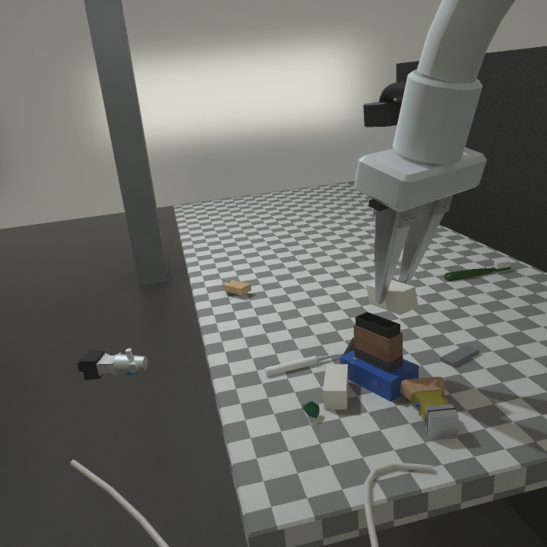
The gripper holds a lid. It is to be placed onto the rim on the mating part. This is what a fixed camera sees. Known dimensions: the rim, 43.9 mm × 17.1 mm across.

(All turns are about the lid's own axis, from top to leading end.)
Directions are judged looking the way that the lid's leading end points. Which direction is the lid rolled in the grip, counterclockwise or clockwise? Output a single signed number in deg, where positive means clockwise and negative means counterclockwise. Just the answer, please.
12.4
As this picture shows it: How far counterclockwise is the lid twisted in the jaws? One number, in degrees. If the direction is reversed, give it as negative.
-12.4
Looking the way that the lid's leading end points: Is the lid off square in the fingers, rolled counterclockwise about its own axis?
no
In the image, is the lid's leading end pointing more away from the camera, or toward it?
away
